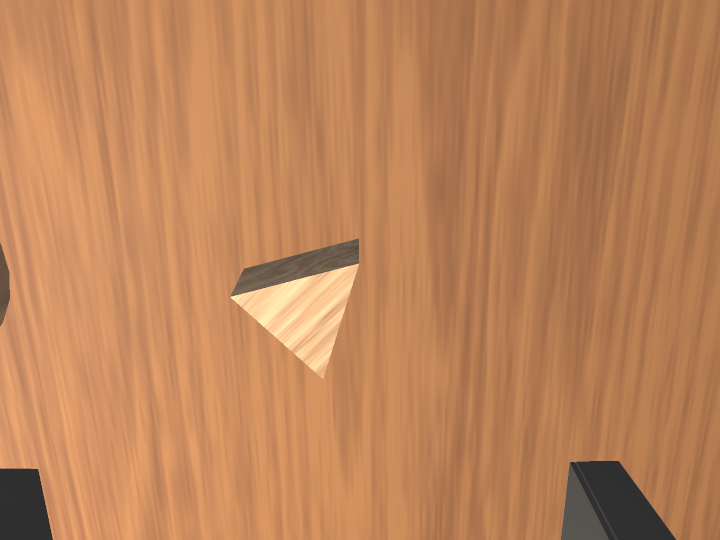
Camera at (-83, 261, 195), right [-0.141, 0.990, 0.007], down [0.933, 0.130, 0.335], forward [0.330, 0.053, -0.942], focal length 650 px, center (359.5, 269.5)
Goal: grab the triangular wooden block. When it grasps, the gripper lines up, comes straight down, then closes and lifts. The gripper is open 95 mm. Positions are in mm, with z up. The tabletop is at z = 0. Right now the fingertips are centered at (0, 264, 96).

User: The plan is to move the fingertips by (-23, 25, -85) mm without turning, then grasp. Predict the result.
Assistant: A finger hits the triangular wooden block on the way in.

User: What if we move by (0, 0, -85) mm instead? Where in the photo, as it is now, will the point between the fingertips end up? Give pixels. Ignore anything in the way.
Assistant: (326, 325)

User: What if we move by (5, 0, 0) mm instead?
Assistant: (303, 536)

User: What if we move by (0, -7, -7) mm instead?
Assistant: (273, 487)

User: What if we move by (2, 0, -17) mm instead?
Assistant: (311, 465)

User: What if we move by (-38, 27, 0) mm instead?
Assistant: (493, 352)

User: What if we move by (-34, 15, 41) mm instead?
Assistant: (449, 537)
